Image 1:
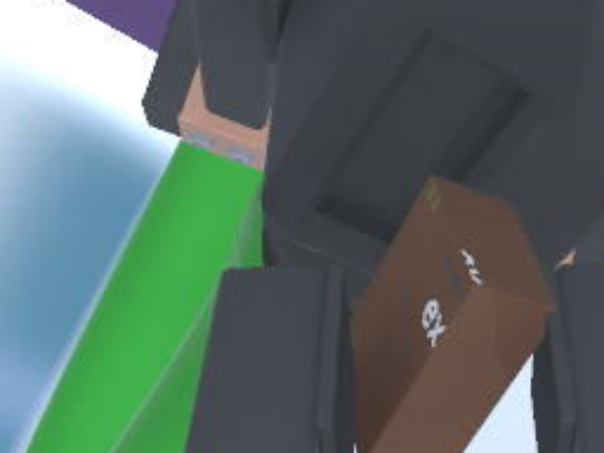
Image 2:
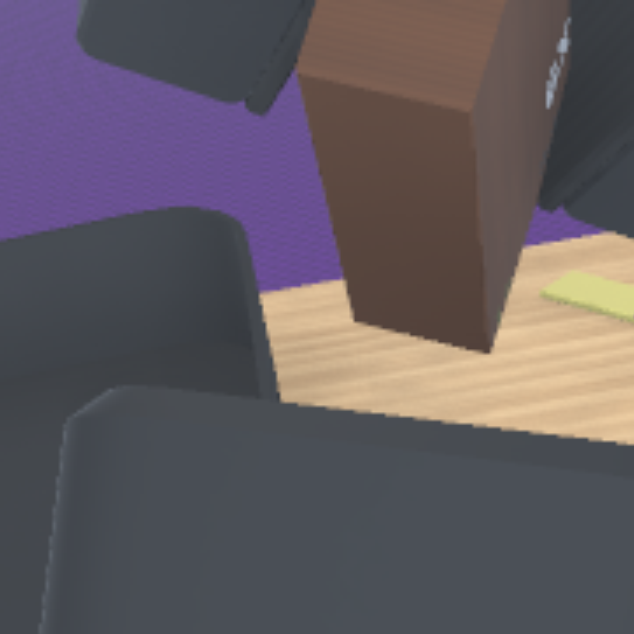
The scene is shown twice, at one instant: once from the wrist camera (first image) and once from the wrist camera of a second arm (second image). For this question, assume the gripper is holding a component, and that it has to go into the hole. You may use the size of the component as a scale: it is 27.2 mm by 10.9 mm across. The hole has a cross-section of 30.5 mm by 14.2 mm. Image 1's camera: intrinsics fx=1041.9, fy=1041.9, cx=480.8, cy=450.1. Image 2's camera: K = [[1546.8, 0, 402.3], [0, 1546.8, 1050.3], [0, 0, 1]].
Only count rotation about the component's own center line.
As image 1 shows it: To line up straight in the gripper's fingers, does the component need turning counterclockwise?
yes
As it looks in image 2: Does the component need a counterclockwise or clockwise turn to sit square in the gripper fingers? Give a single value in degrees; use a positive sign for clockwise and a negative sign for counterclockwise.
29
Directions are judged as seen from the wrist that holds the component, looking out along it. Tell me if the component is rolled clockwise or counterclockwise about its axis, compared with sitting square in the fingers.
clockwise
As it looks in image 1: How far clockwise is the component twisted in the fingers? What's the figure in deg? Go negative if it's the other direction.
29
